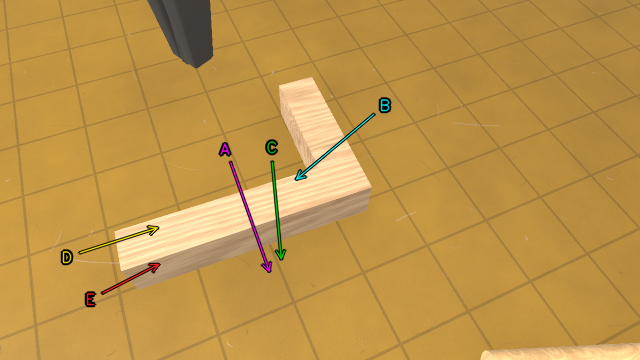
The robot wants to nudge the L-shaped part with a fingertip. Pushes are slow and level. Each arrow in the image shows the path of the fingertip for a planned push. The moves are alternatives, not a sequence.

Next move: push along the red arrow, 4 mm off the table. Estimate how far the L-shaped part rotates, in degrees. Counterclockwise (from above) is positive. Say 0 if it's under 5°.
0

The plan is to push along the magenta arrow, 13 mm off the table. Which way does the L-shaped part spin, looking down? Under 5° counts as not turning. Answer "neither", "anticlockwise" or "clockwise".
anticlockwise
